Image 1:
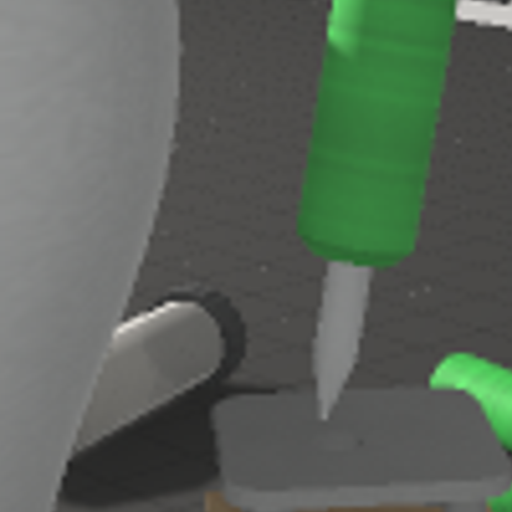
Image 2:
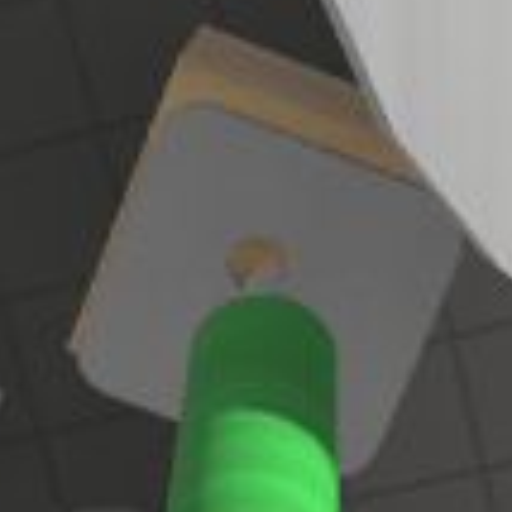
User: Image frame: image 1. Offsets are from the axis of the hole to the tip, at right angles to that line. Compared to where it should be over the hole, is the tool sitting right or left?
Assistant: left
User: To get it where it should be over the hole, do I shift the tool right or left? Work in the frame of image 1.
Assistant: right
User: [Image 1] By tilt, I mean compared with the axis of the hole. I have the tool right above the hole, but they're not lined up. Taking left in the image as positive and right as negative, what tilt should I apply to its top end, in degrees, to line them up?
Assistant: 10.3°
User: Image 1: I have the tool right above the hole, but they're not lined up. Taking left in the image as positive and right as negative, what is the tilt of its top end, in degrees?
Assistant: -10.3°
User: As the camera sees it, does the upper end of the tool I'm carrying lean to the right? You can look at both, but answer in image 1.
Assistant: Yes
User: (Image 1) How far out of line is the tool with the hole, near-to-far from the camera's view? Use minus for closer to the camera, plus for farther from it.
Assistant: +0.8 mm
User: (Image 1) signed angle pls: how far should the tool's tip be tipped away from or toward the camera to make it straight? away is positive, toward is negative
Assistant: +5.9°
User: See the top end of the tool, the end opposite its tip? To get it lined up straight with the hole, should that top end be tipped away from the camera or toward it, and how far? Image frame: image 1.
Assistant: Toward the camera, 5.9 degrees.
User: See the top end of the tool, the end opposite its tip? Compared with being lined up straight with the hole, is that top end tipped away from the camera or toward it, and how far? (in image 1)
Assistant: Away from the camera, 5.9 degrees.
